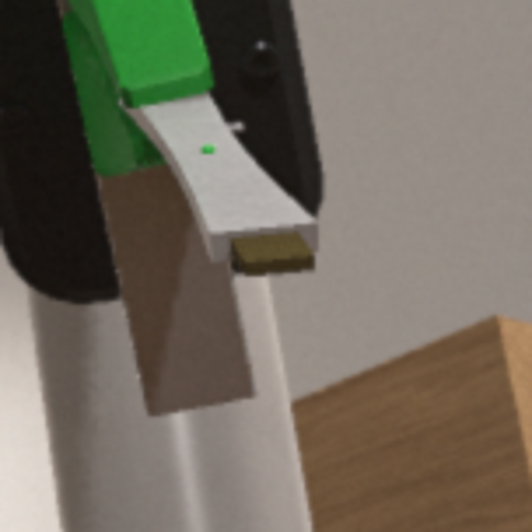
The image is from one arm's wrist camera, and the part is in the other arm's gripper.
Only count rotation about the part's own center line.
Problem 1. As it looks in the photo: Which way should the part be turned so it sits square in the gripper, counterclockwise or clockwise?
counterclockwise

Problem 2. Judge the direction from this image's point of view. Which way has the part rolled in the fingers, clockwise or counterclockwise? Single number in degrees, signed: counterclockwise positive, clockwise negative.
-8

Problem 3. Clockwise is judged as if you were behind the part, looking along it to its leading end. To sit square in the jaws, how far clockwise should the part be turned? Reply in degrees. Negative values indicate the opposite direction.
+8
